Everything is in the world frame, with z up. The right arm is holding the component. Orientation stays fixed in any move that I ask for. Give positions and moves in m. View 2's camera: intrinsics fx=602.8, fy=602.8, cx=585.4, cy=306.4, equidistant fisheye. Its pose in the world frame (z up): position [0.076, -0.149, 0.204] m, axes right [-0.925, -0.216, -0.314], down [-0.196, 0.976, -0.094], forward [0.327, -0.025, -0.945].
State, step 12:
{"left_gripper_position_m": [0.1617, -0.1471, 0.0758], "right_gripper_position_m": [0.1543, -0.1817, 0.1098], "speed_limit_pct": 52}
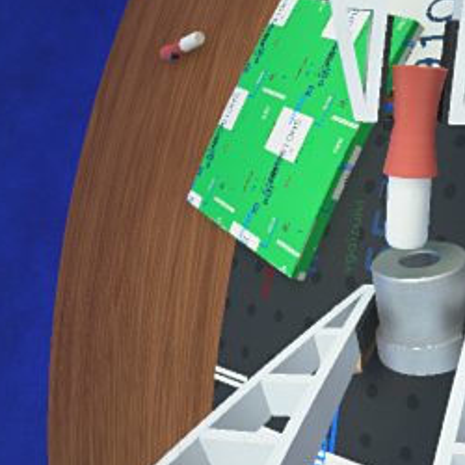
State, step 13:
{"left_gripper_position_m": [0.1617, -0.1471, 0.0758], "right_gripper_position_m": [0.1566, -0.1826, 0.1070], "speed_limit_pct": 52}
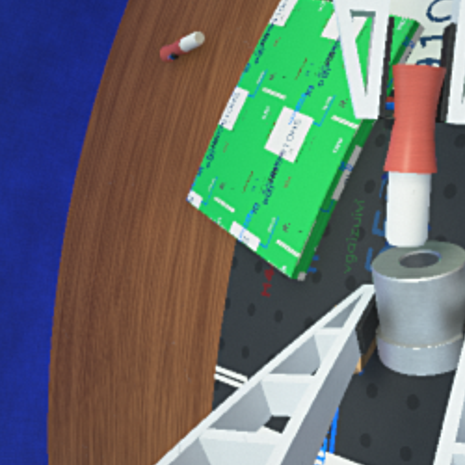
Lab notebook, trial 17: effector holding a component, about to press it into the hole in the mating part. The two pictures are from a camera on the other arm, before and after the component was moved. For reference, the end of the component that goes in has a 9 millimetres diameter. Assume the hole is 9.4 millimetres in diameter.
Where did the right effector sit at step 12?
[0.1543, -0.1817, 0.1098]

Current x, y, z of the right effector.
[0.1566, -0.1826, 0.1070]
